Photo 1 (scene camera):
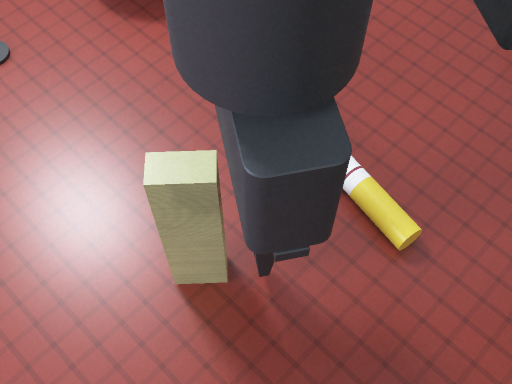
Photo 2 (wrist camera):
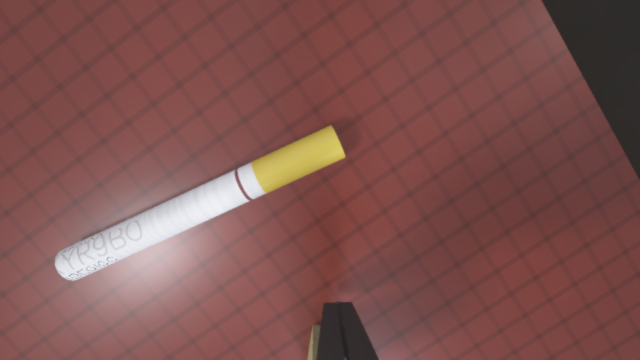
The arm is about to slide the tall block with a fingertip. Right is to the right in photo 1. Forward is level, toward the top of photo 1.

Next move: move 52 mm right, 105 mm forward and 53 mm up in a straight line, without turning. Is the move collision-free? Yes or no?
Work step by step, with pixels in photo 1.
Path of the gripper's tip: (261, 264) to (360, 40)
Height above the table: 10 mm to 63 mm
Nothing is in the way.
Answer: Yes
